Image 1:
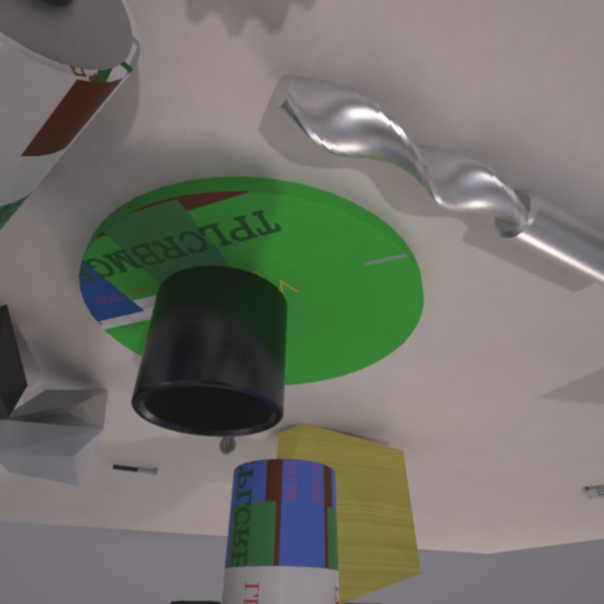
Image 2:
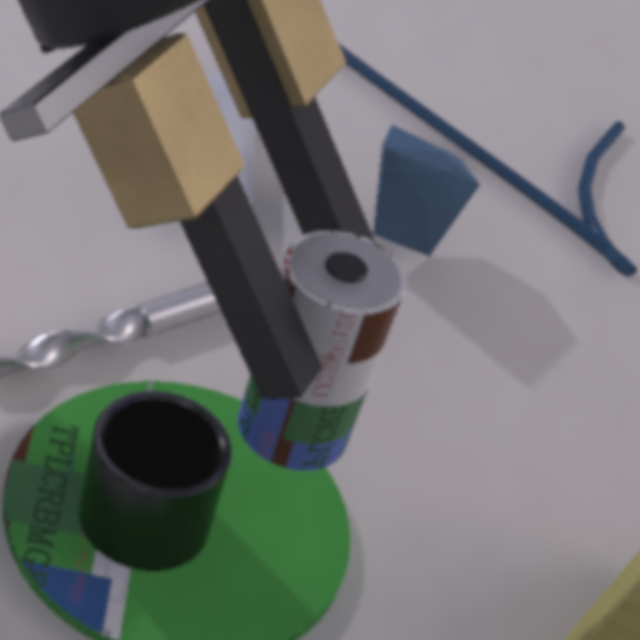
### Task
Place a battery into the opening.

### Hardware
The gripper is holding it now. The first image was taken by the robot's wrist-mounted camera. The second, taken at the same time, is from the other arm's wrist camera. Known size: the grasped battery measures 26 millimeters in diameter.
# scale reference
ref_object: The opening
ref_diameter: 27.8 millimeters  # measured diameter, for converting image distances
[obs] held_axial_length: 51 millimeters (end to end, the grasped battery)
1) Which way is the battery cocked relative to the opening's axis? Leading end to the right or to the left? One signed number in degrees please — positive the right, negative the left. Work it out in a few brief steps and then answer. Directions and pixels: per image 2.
Leading end at [292, 429]
50 mm back along its center line: [345, 269]
If it were straight, that would be at [345, 269]
The difference has a component of 0.0 px to the right
At about 4.85 px/mm, that's 0.0 / 4.85 = 0.0 mm
Its rear end leans asin(0.0 / 50) = 0° that way
Answer: 0
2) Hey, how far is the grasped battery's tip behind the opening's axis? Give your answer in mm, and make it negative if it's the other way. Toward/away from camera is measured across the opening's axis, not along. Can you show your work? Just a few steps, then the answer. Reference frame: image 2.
Image 2: leading end at [292, 429], opening at [163, 440]
Image 1: leading end at [284, 471], opening at [208, 413]
Let g be the gap along the axis, d the offset away from image 2's camera, and s the offset to the right in image 2
s ≈ 27.9 mm
In image 2 it looks 10.0 mm out along the axis: 0.68 g + 0.73 d - 0.04 s = 10.0
In image 1 it looks 12.7 mm out along the axis: 0.94 g - 0.15 d + 0.31 s = 12.7
Solving: g = 5.9 mm, d = 9.8 mm
Answer: 9.8
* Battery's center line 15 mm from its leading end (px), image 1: [282, 537]
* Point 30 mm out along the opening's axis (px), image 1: [187, 573]
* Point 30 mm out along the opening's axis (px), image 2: [185, 349]
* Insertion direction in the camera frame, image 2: [-0.11, 0.73, 0.68]
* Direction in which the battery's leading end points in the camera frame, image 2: [-0.11, 0.73, 0.68]
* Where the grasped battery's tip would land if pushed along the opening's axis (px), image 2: [286, 446]
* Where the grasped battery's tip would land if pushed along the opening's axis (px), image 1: [285, 448]
